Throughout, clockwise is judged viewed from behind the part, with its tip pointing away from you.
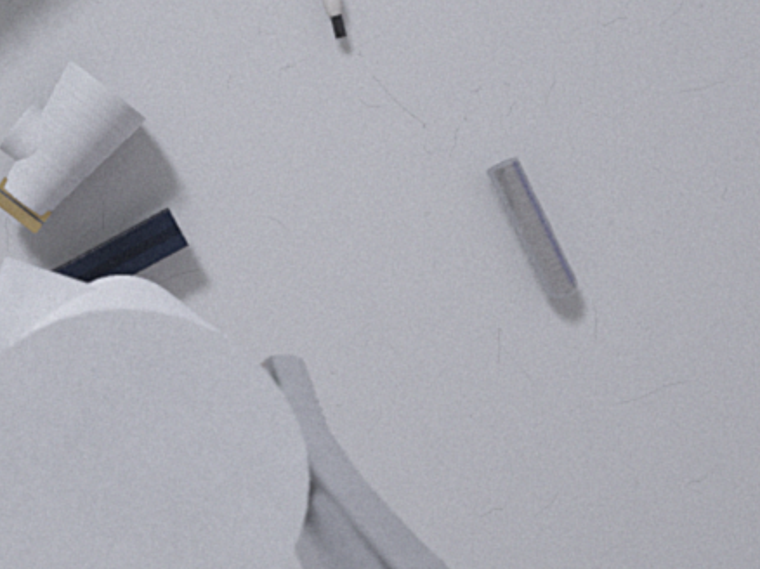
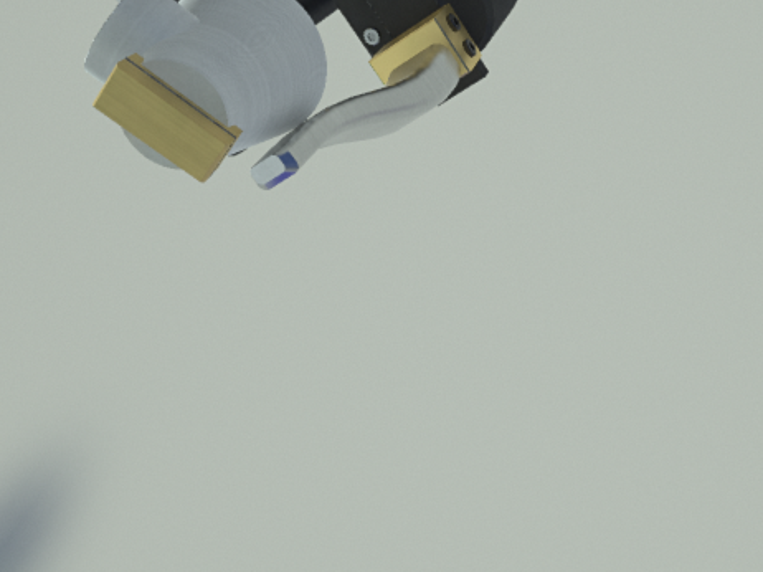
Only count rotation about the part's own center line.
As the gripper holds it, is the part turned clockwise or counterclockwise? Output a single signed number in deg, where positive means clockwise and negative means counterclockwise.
19

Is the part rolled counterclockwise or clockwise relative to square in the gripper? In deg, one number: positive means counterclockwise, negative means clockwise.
-19

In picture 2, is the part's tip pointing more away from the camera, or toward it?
toward
